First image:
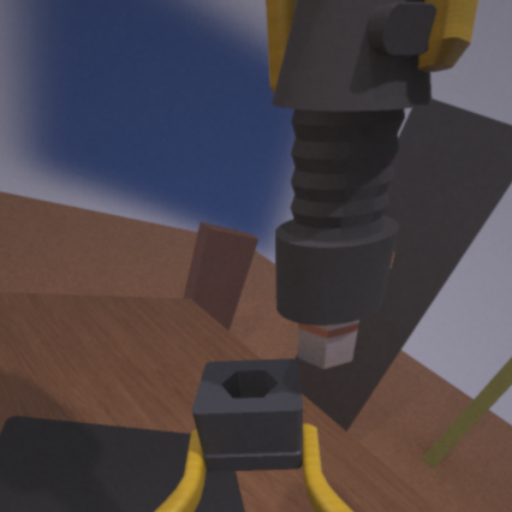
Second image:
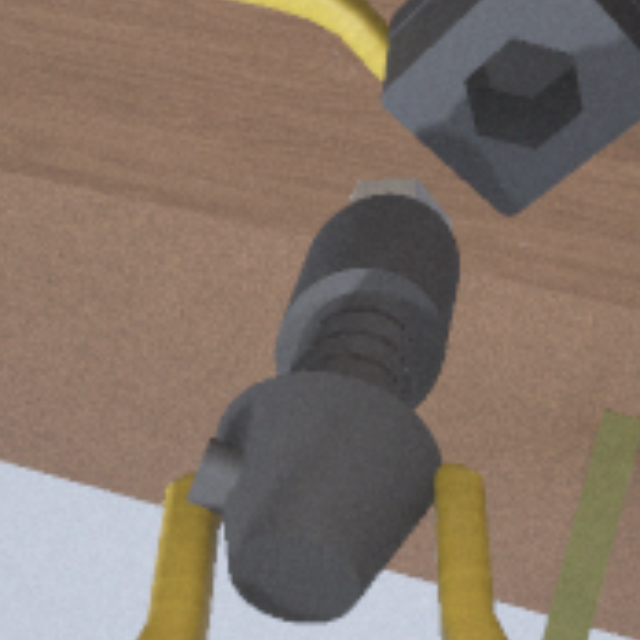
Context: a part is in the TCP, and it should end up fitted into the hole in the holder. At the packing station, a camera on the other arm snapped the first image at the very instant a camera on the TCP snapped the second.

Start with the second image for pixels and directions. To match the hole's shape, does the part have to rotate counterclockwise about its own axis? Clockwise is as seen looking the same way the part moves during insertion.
No

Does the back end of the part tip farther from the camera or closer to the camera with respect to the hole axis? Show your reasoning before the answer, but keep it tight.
Tip at (396, 222)
50 mm back along its center line: (323, 477)
If it were straight, that would be at (370, 500)
The difference has a component of 19.0 px closer to the camera
At about 6.07 px/mm, that's 19.0 / 6.07 = 3.1 mm
Its back end leans asin(3.1 / 50) = 4° that way, so its tip points farther from the camera
Answer: Closer

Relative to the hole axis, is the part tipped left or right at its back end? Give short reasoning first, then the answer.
Tip at (396, 222)
50 mm back along its center line: (323, 477)
If it were straight, that would be at (370, 500)
The difference has a component of 45.0 px left
At about 9.34 px/mm, that's 45.0 / 9.34 = 4.8 mm
Its back end leans asin(4.8 / 50) = 6° that way, so its tip points right
Answer: Left

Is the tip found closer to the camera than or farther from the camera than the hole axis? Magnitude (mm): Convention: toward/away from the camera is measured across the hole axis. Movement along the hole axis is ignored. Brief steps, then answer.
The second image: tip at (396, 222), hole at (524, 96)
The first image: tip at (324, 351), hole at (249, 383)
Let g be the gap along the axis, d the offset away from the second image's camera, and s the offset to the right in the second image
s ≈ -17.0 mm
In the second image it looks 14.8 mm out along the axis: 0.49 g + 0.86 d + 0.1 s = 14.8
In the first image it looks 6.4 mm out along the axis: 0.84 g + 0.34 d + 0.42 s = 6.4
Solving: g = 10.9 mm, d = 13.0 mm
Answer: 13.0 mm farther
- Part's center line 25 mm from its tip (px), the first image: (335, 251)
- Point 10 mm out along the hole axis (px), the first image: (246, 352)
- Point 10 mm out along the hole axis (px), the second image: (525, 136)
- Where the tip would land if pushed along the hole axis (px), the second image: (400, 177)
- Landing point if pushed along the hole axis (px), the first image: (322, 386)
